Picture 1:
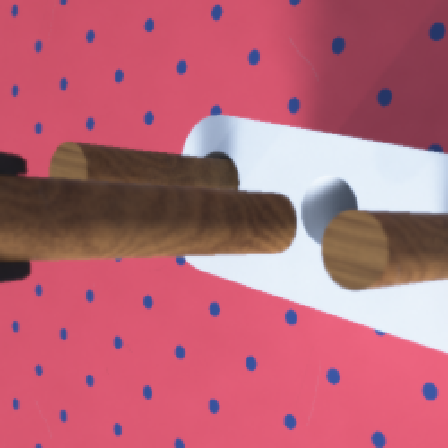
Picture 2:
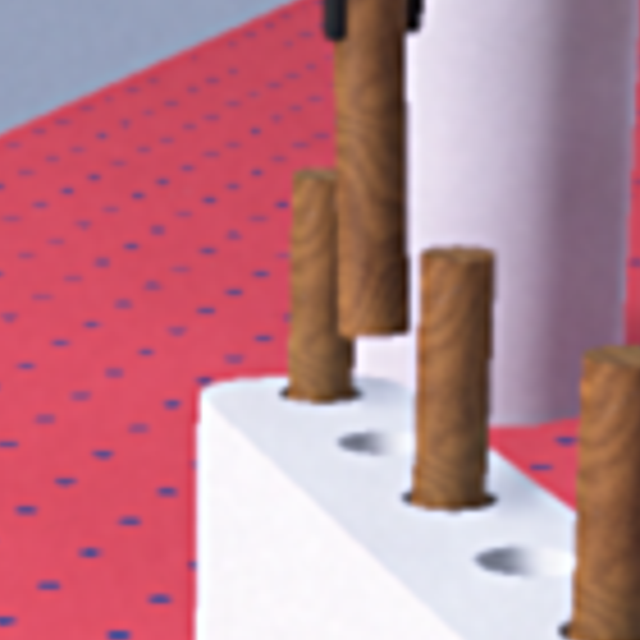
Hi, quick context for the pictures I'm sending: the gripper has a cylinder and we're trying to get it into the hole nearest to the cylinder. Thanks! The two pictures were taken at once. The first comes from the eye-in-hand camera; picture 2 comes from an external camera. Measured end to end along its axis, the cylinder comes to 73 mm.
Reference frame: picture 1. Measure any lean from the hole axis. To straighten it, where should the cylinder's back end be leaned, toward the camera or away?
It should be leaned toward the camera.

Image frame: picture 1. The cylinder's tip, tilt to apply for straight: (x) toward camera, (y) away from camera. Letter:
y

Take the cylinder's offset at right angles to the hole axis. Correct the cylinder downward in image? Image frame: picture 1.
No

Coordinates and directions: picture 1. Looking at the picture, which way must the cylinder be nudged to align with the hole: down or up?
Up

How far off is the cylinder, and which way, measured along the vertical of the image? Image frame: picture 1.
2.9 mm toward the bottom

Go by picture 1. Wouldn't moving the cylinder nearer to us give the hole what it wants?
No
